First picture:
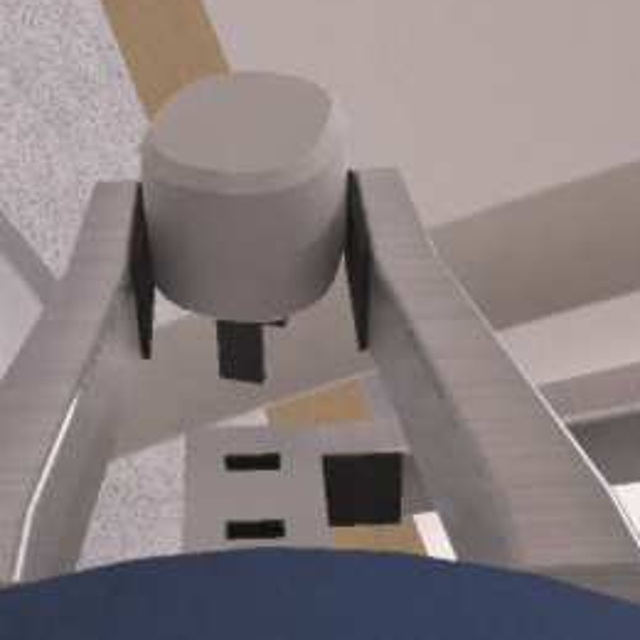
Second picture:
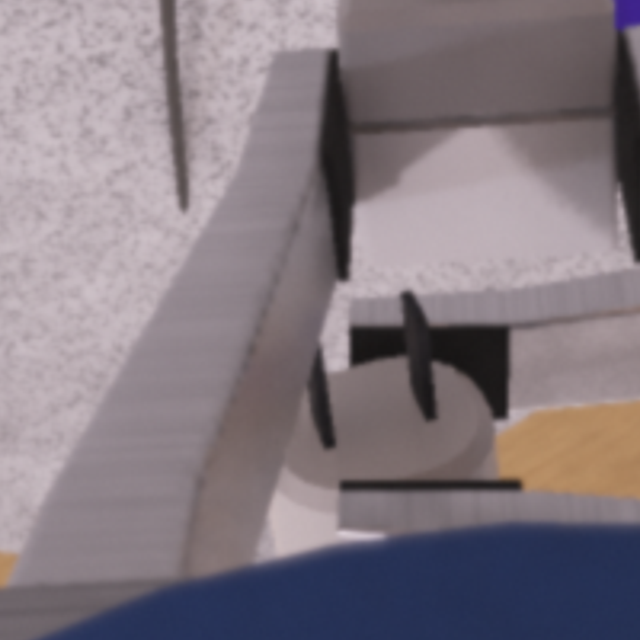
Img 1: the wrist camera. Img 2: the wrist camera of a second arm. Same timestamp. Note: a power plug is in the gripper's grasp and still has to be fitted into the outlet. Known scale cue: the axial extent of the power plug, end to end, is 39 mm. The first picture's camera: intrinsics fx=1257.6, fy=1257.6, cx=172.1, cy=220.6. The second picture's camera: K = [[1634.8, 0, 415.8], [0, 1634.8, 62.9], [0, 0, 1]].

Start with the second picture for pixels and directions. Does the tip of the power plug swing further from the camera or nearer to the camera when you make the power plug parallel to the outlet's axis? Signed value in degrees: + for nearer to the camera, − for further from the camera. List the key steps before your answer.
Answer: Tip at (361, 316)
20 mm back along its center line: (377, 445)
If it were straight, that would be at (376, 446)
The difference has a component of 0.3 px further from the camera
At about 5.62 px/mm, that's 0.3 / 5.62 = 0.1 mm
Its back end leans asin(0.1 / 20) = 0° that way
So: 0
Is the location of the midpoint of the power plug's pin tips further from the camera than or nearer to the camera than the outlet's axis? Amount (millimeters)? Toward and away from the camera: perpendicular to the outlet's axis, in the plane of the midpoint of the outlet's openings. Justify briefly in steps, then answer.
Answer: The second picture: tip at (361, 316), outlet at (487, 208)
The first picture: tip at (254, 350), outlet at (253, 494)
Let g be the gap along the axis, d the offset away from the second picture's camera, and s the offset to the right in the second picture
s ≈ -15.5 mm
In the second picture it looks 11.7 mm out along the axis: 0.83 g - 0.56 d - 0.03 s = 11.7
In the first picture it looks 1.2 mm across the axis (right is positive): -1.0 d - 0.06 s = 1.2
Solving: g = 13.4 mm, d = -0.3 mm
So: nearer, 0.3 mm
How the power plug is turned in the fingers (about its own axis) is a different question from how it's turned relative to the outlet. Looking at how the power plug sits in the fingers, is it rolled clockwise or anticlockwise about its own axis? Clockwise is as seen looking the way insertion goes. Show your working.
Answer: Across its tip, its midline runs from (302, 331) to (419, 301)
Square in the fingers, that would run from (301, 320) to (422, 312)
So it's rolled about 17° clockwise
So: clockwise
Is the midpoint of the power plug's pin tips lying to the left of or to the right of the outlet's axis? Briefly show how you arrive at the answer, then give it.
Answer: Tip at (361, 316), outlet at (487, 208)
Gap along the axis ≈ 13.5 mm
Pushed straight in, it lands at (350, 221)
Its miss has a component of 137.3 px to the left
Scale that way ≈ 8.86 px/mm
Offset = 137.3 / 8.86 = 15.5 mm
So: left
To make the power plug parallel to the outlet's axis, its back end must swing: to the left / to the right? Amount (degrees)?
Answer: 0°
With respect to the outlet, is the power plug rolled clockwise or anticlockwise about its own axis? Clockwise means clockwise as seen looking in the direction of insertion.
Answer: clockwise
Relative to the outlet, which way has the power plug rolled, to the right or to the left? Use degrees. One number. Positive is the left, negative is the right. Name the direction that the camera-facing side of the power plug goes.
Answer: -17
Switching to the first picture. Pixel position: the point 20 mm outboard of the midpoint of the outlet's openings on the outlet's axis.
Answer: (248, 390)
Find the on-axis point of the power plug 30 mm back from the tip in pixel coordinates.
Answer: (246, 179)
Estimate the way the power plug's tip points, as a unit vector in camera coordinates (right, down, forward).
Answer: [0.08, 0.81, 0.58]
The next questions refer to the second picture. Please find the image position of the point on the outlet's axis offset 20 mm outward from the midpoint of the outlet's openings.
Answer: (496, 347)
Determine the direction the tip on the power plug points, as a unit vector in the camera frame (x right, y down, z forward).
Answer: [-0.08, -0.87, -0.49]
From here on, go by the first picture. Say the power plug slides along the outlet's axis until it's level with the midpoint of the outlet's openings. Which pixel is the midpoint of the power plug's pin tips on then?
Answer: (257, 418)
